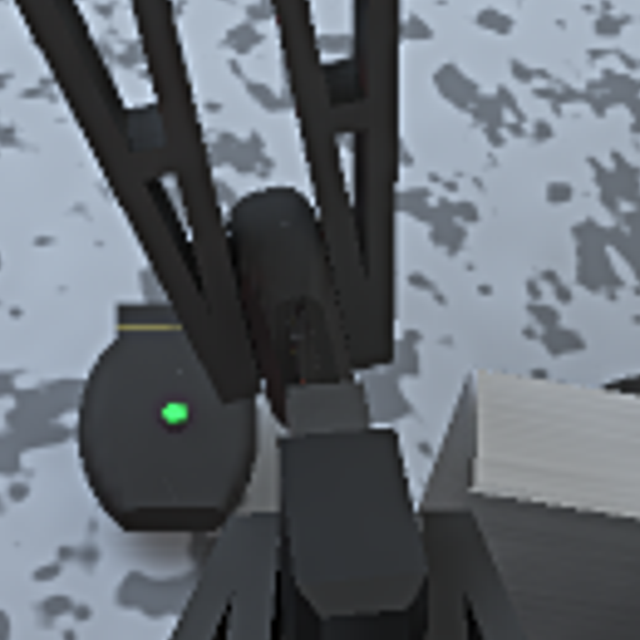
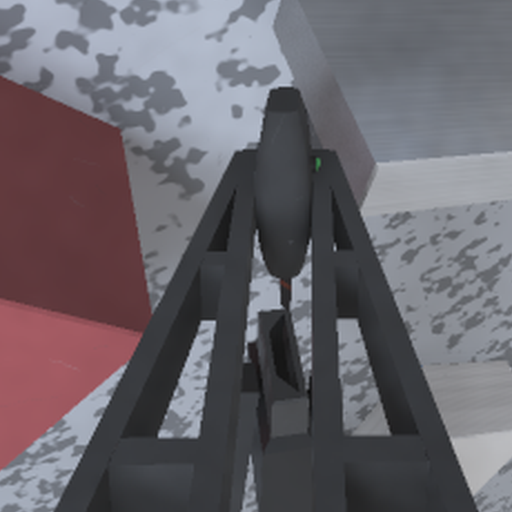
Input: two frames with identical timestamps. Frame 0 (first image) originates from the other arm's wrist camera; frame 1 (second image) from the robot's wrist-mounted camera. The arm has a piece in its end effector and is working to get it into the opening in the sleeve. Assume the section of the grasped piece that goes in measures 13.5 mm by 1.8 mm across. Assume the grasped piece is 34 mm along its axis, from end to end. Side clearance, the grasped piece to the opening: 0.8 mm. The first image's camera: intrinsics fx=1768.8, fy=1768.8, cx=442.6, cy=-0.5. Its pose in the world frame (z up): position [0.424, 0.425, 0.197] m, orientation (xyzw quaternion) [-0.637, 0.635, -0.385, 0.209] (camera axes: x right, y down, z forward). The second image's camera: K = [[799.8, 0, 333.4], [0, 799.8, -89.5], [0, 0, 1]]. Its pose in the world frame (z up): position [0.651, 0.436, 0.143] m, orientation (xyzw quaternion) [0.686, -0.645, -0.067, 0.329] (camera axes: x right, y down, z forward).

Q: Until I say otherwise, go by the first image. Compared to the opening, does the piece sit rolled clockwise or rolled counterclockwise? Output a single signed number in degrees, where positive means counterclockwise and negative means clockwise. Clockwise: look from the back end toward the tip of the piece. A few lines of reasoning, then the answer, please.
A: Across its tip, its midline runs from (305, 393) to (323, 388)
Matched to the opening, that would run from (304, 391) to (323, 390)
So it's rolled about 10° clockwise
Answer: -10
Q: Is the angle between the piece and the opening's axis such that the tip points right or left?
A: Right
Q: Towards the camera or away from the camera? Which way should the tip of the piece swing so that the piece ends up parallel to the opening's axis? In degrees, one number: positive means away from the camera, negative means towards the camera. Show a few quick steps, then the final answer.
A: Tip at (314, 391)
30 mm back along its center line: (281, 269)
If it were straight, that would be at (286, 220)
The difference has a component of 44.9 px away from the camera
At about 8.07 px/mm, that's 44.9 / 8.07 = 5.6 mm
Its back end leans asin(5.6 / 30) = 11° that way, so its tip points towards the camera
Answer: 11
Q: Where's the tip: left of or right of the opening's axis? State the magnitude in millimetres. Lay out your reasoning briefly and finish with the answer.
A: Tip at (314, 391), opening at (325, 483)
Gap along the axis ≈ 12.8 mm
Pushed straight in, it lands at (329, 483)
Its miss has a component of 3.8 px right
Scale that way ≈ 12.02 px/mm
Offset = 3.8 / 12.02 = 0.3 mm
Answer: Right, 0.3 mm
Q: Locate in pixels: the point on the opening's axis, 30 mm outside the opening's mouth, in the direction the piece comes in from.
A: (294, 287)
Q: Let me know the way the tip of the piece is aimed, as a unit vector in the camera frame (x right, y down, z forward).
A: [0.19, 0.22, -0.96]
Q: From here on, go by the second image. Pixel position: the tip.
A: (286, 290)
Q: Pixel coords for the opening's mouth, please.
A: (281, 351)
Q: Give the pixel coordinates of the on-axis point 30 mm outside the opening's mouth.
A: (288, 204)
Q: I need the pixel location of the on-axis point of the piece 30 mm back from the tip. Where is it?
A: (284, 121)
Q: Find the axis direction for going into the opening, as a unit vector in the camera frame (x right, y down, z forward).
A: [-0.05, 0.96, 0.27]
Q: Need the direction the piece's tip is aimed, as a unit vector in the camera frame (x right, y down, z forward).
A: [0.01, 1.00, 0.09]
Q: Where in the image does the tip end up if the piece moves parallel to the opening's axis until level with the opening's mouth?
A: (283, 351)
